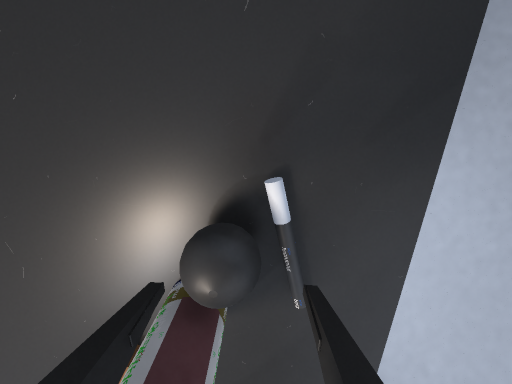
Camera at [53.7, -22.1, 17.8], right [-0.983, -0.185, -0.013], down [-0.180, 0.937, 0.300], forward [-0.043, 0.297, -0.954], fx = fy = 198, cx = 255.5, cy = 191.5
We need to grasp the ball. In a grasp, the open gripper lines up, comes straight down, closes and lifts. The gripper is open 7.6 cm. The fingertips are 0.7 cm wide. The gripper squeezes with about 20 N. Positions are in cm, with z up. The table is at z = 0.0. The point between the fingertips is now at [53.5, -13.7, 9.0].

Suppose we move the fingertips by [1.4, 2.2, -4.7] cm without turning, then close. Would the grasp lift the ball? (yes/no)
yes
